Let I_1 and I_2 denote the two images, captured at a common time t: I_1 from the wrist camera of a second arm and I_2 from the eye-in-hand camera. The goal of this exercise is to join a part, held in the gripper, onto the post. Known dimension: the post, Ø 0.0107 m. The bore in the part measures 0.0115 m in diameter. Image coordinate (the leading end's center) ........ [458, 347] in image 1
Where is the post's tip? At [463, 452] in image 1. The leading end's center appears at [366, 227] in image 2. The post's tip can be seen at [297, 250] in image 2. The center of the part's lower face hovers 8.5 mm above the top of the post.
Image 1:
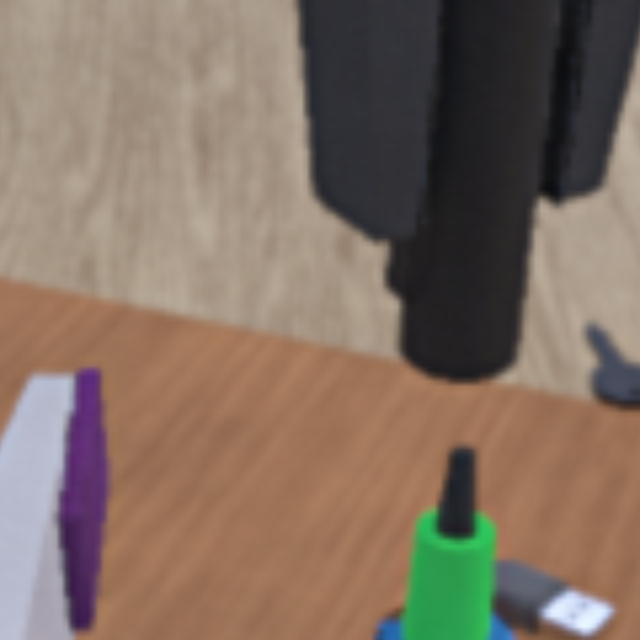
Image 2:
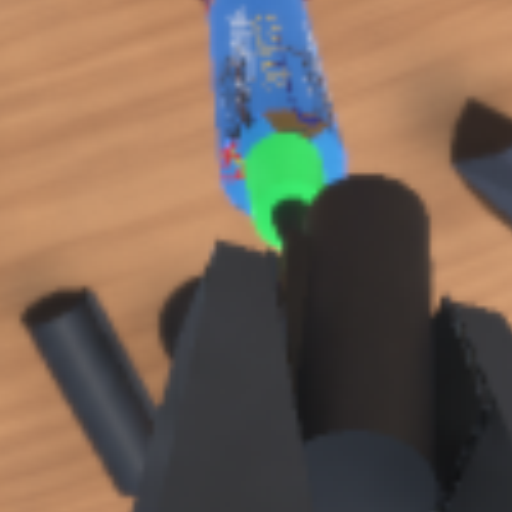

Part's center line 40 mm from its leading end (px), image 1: [486, 44]
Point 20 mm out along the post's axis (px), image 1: [479, 298]
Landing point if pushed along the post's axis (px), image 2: [358, 198]
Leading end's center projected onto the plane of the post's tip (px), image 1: [452, 410]
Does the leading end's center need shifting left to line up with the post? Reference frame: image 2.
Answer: Yes
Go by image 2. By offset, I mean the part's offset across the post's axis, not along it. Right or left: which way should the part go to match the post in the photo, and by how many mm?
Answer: Left, 8.5 mm
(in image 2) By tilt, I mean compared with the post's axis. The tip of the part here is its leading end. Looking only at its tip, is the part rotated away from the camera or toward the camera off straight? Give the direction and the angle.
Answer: Toward the camera, 3°
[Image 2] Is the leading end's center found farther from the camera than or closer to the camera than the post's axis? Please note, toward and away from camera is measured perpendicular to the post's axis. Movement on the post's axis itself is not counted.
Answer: Closer
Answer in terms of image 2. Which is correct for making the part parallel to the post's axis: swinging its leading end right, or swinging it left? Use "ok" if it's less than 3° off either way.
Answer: Left
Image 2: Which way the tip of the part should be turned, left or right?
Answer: It should be turned to the left.
